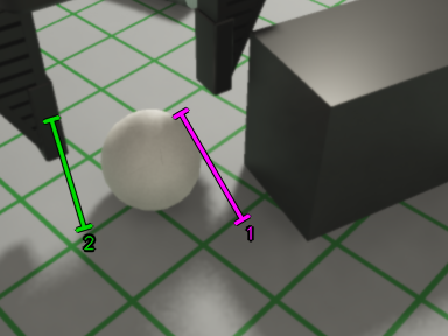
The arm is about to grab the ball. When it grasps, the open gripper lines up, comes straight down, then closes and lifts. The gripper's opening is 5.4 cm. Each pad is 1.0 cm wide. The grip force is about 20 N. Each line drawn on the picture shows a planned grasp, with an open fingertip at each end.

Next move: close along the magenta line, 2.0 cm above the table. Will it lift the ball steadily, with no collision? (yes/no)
no
